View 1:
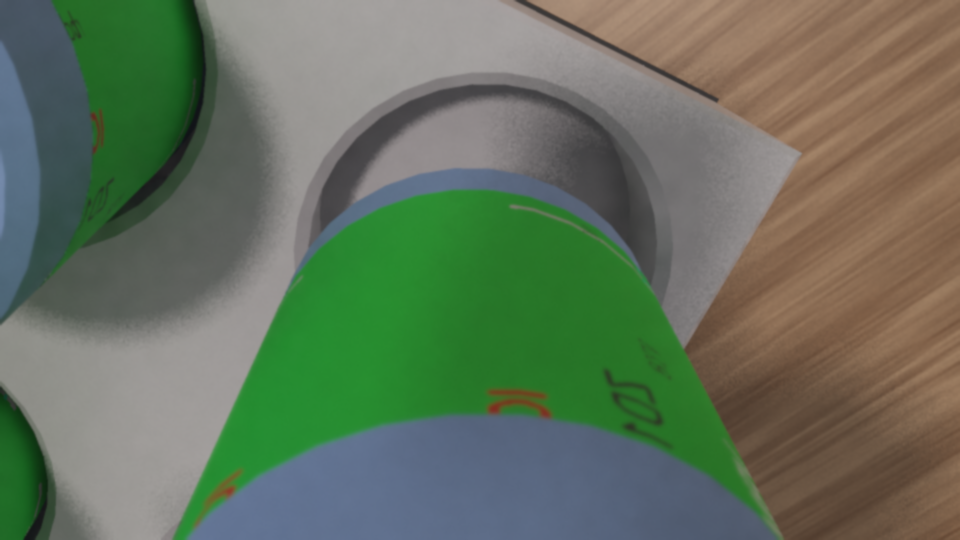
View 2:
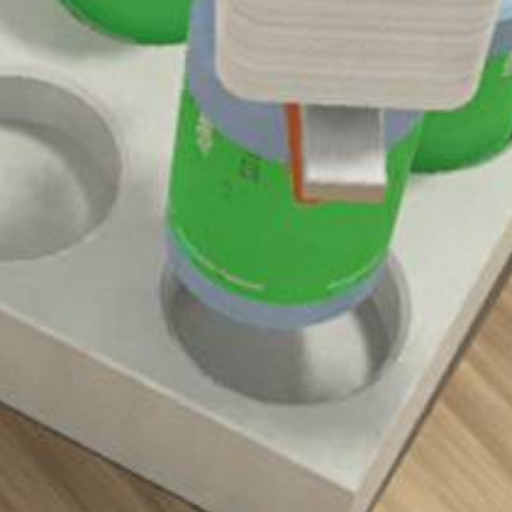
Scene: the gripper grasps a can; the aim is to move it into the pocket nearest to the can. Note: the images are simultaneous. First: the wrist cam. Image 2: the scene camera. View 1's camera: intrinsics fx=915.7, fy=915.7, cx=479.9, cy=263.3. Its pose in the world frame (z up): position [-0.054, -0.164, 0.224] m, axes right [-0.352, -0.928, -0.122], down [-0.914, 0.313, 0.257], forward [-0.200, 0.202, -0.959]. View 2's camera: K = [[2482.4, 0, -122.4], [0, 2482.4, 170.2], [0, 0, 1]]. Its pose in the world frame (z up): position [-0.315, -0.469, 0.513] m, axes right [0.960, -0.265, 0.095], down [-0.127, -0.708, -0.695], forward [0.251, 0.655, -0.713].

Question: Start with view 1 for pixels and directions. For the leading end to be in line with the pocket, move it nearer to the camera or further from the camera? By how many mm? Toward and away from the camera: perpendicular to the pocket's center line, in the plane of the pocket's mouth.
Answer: Nearer, 4 mm

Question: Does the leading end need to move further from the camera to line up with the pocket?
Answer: No

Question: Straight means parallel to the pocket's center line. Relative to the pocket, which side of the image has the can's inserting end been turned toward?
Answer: Right

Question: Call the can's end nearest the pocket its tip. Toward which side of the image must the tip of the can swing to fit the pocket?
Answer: Left

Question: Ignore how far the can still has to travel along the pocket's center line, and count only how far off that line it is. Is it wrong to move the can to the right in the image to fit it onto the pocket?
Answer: No

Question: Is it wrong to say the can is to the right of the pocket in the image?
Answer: Yes
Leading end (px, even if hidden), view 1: [469, 344]
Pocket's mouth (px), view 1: [485, 263]
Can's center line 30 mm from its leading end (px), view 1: [472, 468]
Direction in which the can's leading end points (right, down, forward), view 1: [-0.02, -0.35, 0.94]
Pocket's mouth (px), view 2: [285, 297]
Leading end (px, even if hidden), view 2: [274, 240]
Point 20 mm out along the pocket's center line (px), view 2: [295, 252]
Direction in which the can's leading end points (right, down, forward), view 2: [0.02, 0.59, 0.80]
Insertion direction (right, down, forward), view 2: [0.02, 0.55, 0.83]
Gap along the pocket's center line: 19 mm
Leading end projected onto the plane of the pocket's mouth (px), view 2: [265, 282]
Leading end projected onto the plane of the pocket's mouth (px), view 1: [461, 292]

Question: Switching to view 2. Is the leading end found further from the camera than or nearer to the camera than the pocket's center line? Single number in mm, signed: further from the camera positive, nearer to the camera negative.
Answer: +3

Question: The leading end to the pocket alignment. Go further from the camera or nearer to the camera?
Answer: Nearer

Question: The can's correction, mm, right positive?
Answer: 5 mm

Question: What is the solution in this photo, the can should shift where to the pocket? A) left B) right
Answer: B
